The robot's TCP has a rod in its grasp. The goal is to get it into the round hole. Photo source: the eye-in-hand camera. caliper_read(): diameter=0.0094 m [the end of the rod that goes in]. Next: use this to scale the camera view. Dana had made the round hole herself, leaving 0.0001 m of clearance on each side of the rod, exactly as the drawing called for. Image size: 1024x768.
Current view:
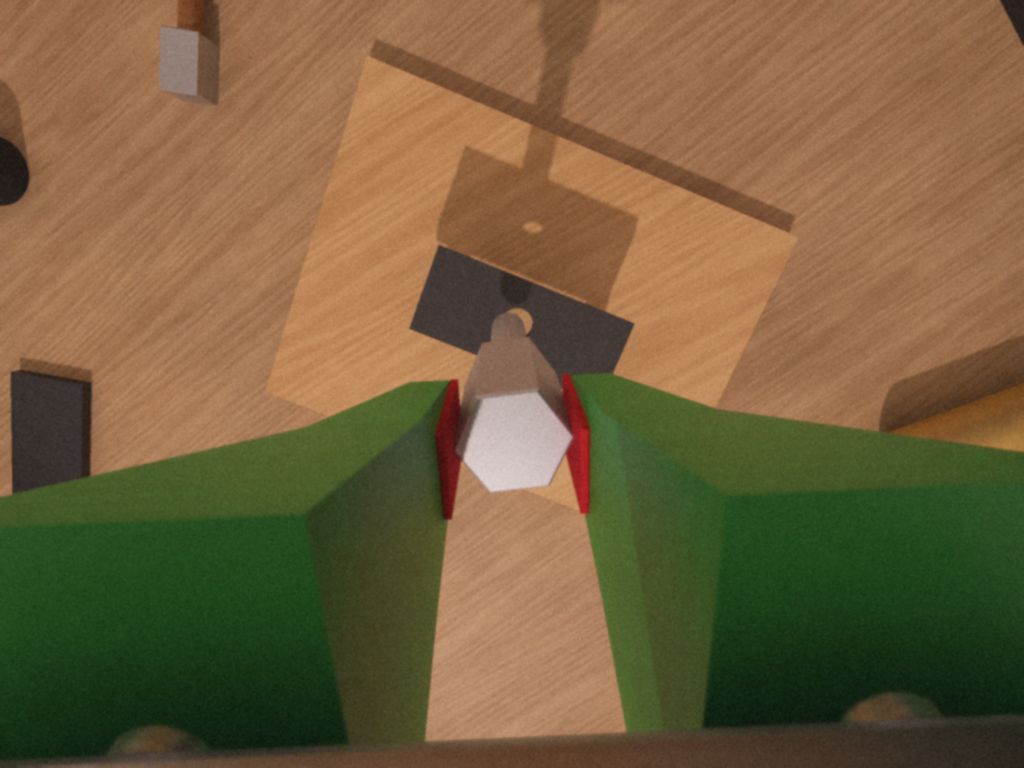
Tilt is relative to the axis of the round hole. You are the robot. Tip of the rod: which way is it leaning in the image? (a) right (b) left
b
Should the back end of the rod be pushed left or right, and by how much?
Left, 2°
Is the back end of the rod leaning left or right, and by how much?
Right, 2°
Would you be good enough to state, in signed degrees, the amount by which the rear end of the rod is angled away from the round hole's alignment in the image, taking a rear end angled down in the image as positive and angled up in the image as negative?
+7°
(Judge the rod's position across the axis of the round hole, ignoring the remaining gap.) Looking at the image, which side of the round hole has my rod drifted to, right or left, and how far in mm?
Left, 2 mm
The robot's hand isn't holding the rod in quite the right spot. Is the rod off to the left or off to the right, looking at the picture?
It's off to the left.
